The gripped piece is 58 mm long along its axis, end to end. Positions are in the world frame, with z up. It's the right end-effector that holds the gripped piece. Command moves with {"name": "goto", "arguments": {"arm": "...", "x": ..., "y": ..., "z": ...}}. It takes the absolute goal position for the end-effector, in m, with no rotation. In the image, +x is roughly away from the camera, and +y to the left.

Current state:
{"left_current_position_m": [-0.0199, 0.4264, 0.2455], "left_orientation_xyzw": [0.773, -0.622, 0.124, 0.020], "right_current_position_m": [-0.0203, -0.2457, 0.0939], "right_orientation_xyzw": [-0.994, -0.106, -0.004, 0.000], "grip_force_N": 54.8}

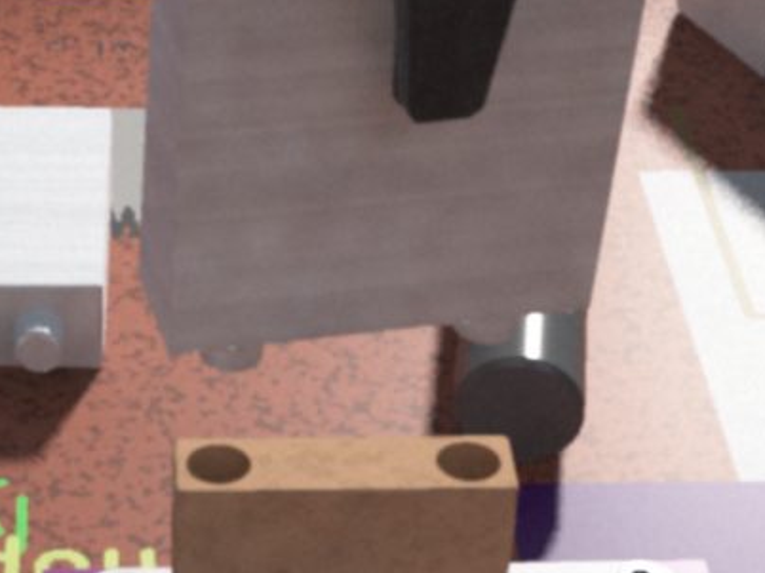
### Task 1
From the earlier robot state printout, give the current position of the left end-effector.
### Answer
[-0.0199, 0.4264, 0.2455]
